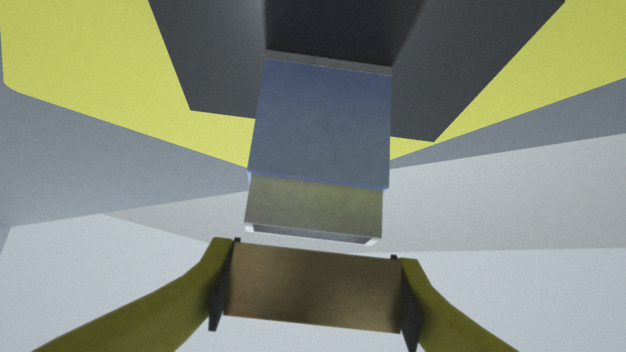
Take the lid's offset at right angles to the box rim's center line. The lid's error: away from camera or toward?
Toward the camera.
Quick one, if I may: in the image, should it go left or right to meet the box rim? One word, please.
left
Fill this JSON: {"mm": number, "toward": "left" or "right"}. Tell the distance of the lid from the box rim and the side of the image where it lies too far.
{"mm": 2, "toward": "right"}
